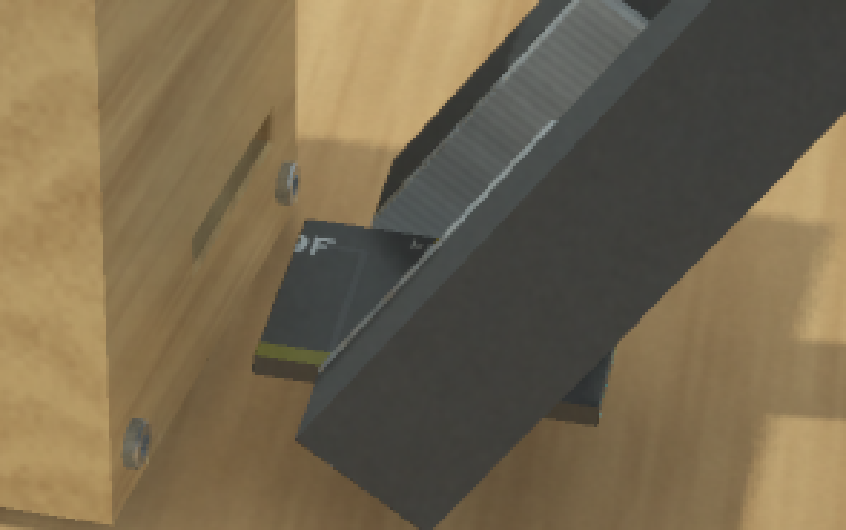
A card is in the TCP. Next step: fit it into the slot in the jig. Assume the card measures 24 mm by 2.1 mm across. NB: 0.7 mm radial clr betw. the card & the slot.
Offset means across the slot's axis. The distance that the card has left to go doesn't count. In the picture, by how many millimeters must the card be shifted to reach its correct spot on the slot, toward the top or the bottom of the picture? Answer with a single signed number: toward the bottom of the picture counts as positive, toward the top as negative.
-9.3 mm

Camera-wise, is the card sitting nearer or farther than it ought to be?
nearer

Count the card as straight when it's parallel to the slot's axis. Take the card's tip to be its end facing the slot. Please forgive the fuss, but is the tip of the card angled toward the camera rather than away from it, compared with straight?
Yes

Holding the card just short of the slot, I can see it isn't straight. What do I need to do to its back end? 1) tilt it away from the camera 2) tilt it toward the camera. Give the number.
2
